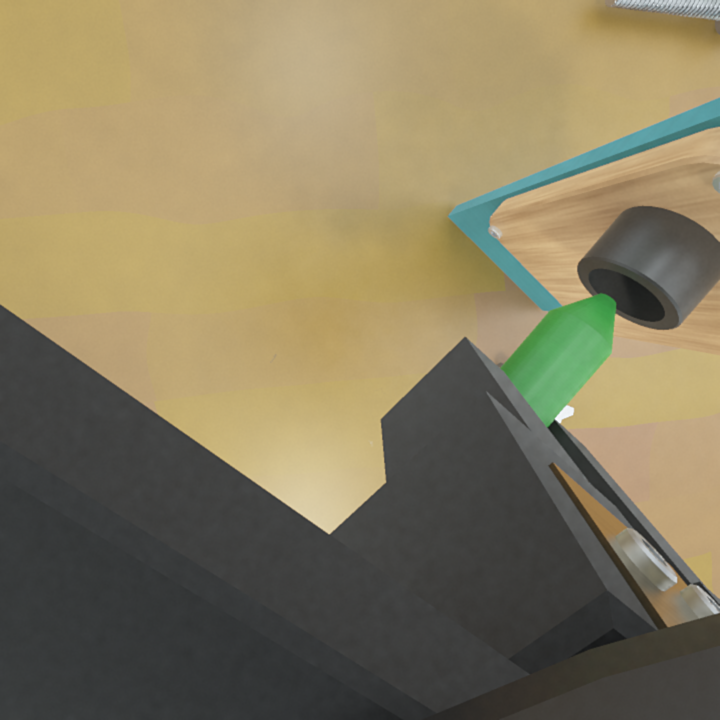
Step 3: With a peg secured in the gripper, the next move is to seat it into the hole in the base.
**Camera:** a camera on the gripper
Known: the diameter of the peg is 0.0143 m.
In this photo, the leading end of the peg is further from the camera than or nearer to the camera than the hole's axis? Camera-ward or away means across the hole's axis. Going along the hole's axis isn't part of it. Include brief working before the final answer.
Tip at x=607, y=299, hole at x=624, y=295
Gap along the axis ≈ 3.1 mm
Pushed straight in, it lands at x=617, y=288
Its miss has a component of 2.6 px nearer to the camera
Scale that way ≈ 2.13 px/mm
Offset = 2.6 / 2.13 = 1.2 mm
So: Nearer

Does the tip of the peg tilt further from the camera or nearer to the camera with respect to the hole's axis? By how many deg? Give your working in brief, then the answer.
If it were straight, the peg would be seen about 69° from end-on
It's seen about 69° from end-on
Its rear end leans 69 - 69 = 0°
So: 0 degrees

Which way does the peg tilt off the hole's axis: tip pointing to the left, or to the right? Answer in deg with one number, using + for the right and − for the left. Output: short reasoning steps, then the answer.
Tip at x=607, y=299
20 mm back along its center line: x=541, y=376
If it were straight, that would be at x=541, y=376
The difference has a component of 0.0 px to the left
At about 5.23 px/mm, that's 0.0 / 5.23 = 0.0 mm
Its rear end leans asin(0.0 / 20) = 0° that way
So: 0

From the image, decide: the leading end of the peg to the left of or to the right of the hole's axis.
Left
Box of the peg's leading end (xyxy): [598, 293, 616, 306]
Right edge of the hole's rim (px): x=662, y=319
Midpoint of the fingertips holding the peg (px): x=483, y=431
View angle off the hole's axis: 67 degrees
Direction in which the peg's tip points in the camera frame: [0.65, -0.76, -0.03]
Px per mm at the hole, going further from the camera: 2.1
